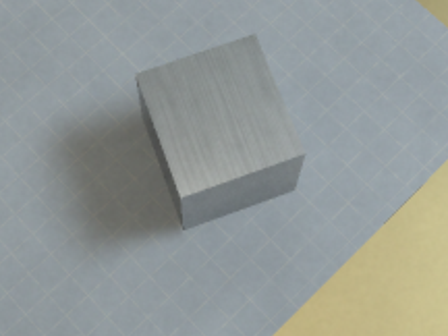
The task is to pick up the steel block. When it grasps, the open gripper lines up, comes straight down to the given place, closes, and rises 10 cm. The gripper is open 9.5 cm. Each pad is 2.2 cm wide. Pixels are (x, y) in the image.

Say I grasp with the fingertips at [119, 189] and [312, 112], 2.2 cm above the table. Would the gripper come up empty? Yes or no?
No
